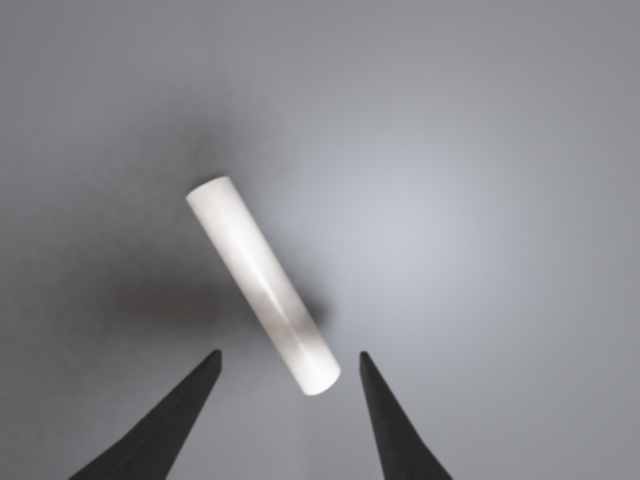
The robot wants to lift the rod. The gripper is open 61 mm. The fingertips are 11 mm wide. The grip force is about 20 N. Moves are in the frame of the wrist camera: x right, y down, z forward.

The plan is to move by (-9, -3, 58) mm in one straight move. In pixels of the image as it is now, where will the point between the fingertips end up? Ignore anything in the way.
(285, 320)

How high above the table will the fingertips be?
-6 mm

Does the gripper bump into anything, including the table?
Yes.
